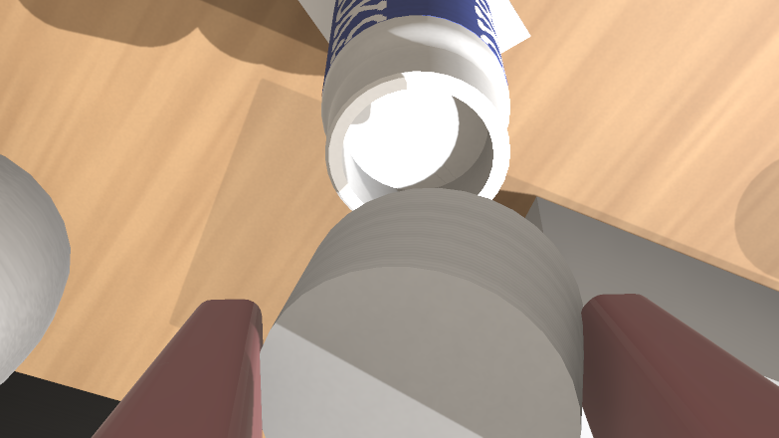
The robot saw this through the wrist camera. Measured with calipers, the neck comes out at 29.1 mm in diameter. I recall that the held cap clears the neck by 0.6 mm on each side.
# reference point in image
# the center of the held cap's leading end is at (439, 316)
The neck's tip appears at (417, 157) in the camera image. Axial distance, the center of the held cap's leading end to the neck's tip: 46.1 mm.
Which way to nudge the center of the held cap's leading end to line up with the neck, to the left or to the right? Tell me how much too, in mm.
Left, 2 mm
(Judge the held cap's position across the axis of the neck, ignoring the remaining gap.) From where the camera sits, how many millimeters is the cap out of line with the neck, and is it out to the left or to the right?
2 mm, to the right
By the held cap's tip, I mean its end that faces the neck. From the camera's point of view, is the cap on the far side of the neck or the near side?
The near side
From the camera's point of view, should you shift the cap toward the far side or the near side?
The far side
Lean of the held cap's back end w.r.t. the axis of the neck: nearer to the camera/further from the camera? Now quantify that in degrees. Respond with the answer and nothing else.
Nearer, 8°
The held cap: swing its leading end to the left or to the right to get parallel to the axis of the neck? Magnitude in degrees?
Left, 10°
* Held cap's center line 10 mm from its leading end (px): (426, 361)
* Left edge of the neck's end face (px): (329, 162)
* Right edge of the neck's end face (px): (506, 152)
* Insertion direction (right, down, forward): [0.07, -0.49, 0.87]
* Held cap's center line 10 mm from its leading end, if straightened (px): (443, 372)
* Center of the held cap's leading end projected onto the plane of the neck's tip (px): (428, 137)
